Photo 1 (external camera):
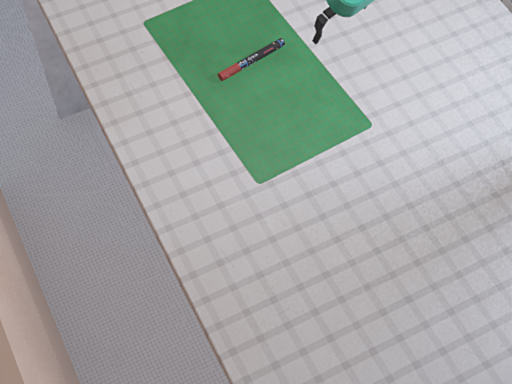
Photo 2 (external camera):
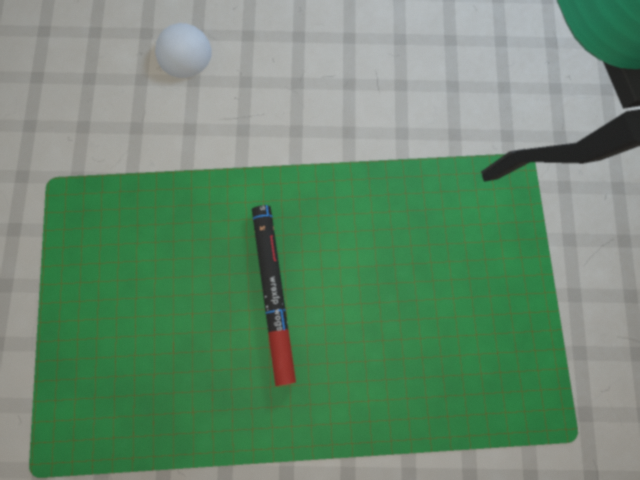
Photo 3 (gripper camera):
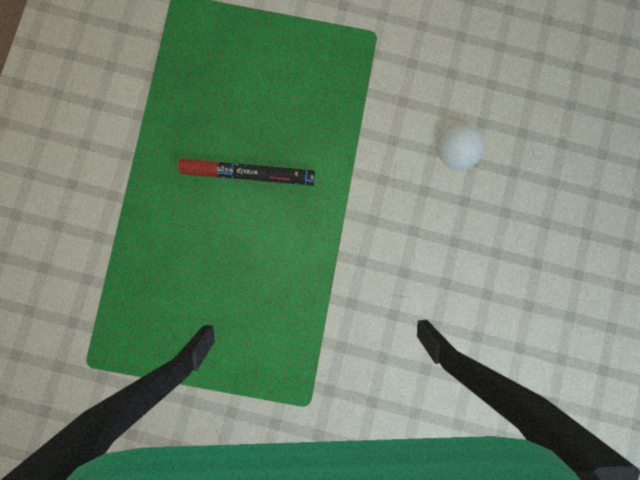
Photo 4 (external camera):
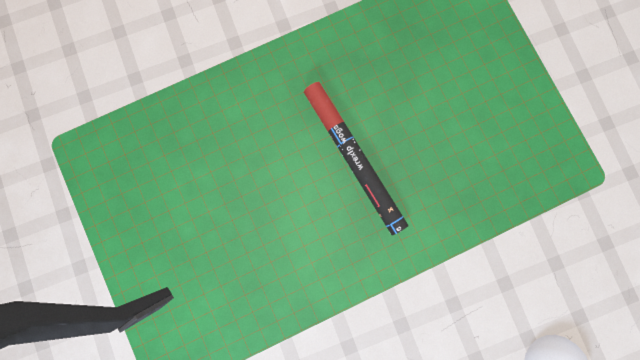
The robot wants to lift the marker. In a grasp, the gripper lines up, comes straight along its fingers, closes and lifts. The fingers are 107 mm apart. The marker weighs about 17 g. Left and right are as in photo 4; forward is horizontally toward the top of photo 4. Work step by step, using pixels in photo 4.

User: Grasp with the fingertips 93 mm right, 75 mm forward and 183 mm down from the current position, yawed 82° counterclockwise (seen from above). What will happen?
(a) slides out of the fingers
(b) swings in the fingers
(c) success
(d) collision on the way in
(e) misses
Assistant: Open fingertips: (332, 256) and (435, 199)
Their height above the table: -28 mm
Way in: a finger hits the table at (338, 274).
Answer: d
